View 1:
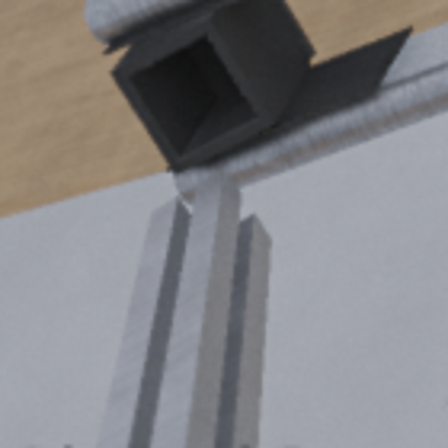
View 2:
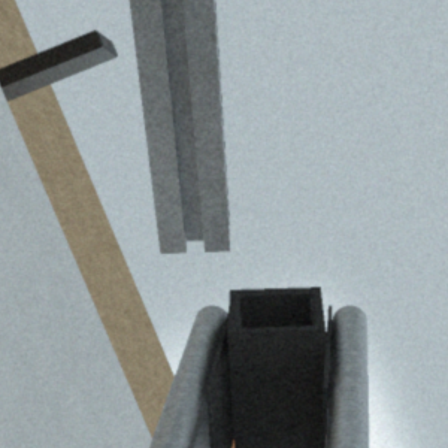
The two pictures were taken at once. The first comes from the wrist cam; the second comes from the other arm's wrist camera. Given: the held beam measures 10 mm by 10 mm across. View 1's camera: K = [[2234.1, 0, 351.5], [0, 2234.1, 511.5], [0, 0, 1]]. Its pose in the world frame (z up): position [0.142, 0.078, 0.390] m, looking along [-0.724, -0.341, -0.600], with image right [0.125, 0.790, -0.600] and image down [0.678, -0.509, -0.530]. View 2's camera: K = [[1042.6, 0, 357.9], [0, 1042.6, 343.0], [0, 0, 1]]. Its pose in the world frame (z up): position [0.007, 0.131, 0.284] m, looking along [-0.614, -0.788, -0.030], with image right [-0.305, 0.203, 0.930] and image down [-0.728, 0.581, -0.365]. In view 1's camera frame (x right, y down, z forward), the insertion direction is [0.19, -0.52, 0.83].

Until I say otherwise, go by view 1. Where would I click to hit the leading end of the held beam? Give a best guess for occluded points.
x=211, y=225

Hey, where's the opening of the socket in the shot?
x=191, y=98

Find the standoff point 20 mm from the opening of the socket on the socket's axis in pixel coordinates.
x=146, y=164

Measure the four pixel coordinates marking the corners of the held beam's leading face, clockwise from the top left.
x=151, y=212, x=224, y=167, x=271, y=238, x=199, y=282

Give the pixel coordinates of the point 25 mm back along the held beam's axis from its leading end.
x=201, y=296

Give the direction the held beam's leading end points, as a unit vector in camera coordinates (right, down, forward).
[-0.01, -0.42, 0.91]

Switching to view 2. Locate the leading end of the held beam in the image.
x=195, y=232

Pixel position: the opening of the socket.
x=276, y=308

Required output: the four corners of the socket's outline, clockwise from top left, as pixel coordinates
x=239, y=293, x=311, y=291, x=314, y=324, x=238, y=327

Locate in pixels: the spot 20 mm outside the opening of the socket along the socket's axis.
x=271, y=185

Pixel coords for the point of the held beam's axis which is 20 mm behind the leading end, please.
x=184, y=112

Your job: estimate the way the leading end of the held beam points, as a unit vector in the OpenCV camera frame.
[-0.03, 0.74, 0.67]

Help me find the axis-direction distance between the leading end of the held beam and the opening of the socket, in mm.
13 mm

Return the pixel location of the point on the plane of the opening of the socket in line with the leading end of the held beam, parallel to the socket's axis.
x=201, y=308

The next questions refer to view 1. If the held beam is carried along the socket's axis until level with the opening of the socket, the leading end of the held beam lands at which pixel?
x=237, y=181

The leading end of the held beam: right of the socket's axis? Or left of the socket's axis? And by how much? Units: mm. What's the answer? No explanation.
Right, 5 mm

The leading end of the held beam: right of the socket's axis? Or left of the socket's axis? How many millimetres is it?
Right, 5 mm

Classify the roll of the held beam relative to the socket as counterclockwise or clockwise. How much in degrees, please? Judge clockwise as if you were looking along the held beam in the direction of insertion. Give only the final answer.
Counterclockwise, 1°

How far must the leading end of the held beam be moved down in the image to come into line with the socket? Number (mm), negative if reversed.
-10

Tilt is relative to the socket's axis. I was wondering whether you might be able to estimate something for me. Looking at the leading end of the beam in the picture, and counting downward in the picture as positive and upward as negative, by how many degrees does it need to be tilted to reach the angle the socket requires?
-7°

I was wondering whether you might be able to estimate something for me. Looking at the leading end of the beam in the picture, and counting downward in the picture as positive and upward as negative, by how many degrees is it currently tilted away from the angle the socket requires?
+7°

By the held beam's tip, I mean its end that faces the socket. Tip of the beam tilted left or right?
Left
